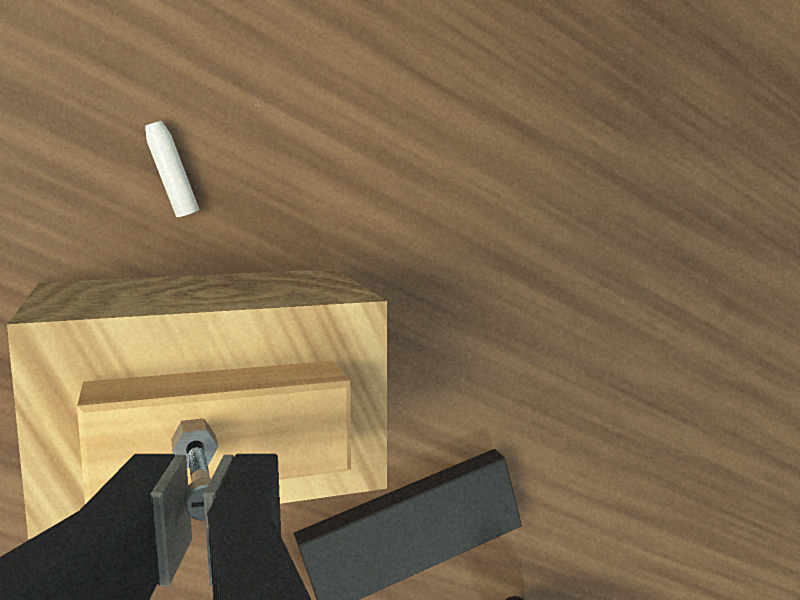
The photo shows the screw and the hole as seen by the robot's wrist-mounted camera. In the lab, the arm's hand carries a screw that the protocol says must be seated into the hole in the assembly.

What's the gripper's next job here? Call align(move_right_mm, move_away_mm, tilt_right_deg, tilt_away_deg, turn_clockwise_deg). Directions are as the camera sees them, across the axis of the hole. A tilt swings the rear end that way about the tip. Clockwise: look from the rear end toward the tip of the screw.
align(0.0, 0.0, 0, 0, 0)

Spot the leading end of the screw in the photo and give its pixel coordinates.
x=196, y=455

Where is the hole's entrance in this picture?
x=195, y=449

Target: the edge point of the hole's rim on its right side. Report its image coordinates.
x=204, y=447

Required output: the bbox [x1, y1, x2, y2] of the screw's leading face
[187, 447, 205, 463]

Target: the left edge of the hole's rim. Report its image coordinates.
x=186, y=451

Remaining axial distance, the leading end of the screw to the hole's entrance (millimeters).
3.7 mm

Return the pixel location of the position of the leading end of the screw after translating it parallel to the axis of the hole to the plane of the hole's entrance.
x=195, y=449
